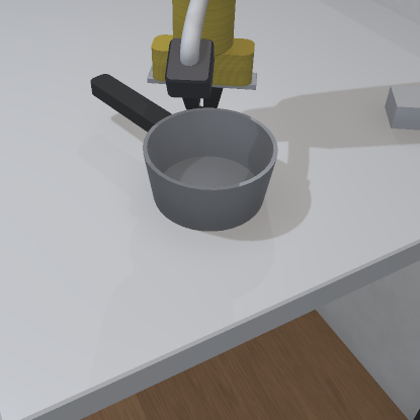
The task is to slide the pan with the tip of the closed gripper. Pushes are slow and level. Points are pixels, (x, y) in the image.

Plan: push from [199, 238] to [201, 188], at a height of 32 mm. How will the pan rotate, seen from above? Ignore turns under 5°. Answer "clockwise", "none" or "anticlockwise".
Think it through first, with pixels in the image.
In the image, it goes mostly up.
The center of mass is at [202, 169]. Projected to the push's height, it's at [202, 158].
The push's line passes through the center of mass.
Pushing up, through the center of mass, slides it with almost no turn.
Answer: none
